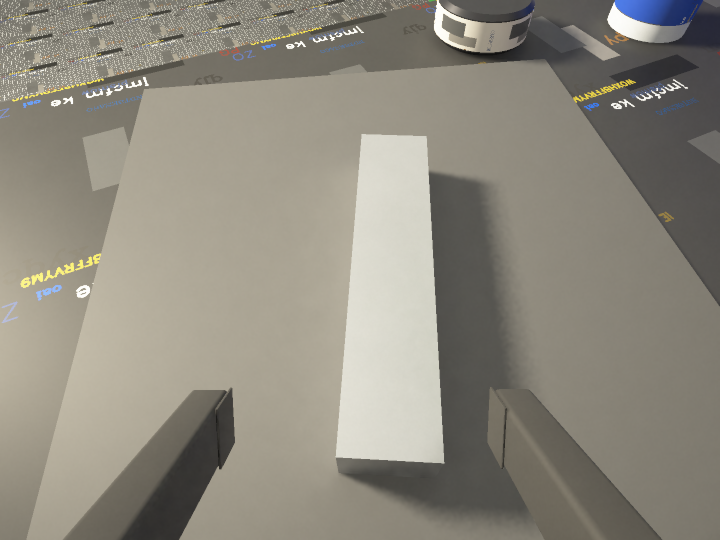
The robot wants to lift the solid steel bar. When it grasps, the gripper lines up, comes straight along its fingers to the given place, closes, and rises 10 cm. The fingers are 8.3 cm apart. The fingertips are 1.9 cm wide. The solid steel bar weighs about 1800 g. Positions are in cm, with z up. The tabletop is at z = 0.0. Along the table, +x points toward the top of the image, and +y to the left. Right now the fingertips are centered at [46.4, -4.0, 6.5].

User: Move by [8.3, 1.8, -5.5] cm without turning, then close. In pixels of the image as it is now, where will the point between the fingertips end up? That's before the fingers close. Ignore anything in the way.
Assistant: [327, 292]

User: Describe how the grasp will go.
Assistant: A finger hits the solid steel bar on the way in.
